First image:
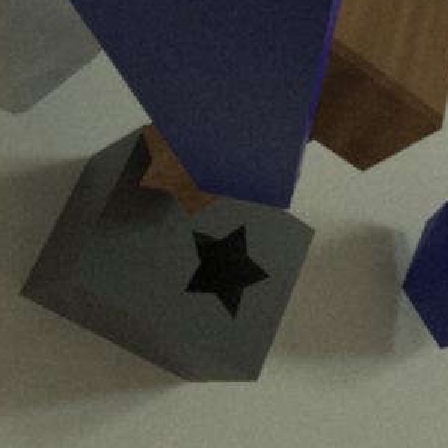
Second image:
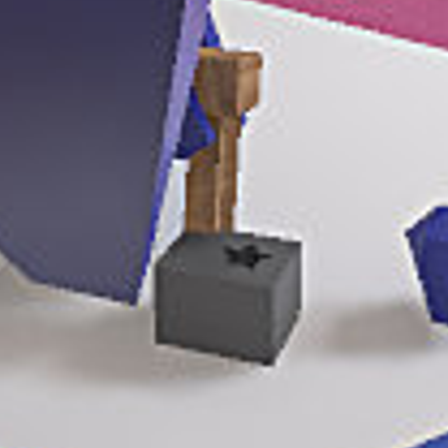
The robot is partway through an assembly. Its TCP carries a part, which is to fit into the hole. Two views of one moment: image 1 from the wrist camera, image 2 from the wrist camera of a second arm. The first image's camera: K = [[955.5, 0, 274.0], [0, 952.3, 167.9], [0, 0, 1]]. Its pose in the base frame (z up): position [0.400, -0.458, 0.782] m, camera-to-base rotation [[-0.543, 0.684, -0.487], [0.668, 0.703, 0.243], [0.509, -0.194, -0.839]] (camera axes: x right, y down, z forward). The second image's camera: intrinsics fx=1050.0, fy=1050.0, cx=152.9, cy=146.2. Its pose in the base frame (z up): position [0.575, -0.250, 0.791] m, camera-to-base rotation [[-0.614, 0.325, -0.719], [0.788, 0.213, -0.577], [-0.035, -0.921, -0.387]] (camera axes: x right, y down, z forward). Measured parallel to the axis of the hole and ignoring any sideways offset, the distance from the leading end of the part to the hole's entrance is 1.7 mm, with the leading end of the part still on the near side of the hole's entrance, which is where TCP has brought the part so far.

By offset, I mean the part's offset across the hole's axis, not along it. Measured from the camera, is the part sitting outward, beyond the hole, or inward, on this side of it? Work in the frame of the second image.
Outward
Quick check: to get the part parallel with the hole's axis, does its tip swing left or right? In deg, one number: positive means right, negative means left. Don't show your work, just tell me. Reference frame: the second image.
4
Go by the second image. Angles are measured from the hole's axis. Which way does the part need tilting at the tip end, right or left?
Right
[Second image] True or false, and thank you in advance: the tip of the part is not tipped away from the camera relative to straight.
True
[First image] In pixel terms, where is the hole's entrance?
x=225, y=267
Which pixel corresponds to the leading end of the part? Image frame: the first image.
x=176, y=168
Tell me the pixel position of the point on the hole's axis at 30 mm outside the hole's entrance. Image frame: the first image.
x=318, y=246
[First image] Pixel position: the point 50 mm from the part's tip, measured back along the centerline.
x=359, y=39
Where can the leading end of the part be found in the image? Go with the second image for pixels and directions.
x=206, y=228
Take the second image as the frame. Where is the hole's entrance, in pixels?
x=244, y=256
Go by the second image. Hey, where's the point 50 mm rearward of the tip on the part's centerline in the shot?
x=215, y=76
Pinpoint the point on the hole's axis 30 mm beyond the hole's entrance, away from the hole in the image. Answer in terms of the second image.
x=244, y=168
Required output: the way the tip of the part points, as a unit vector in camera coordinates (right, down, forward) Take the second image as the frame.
[-0.05, 0.98, 0.22]
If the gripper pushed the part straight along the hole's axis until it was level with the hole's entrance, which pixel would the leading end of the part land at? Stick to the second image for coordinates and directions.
x=206, y=233
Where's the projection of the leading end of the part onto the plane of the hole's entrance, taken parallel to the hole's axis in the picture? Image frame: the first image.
x=172, y=170
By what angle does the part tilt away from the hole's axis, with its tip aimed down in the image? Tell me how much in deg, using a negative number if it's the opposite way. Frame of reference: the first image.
8
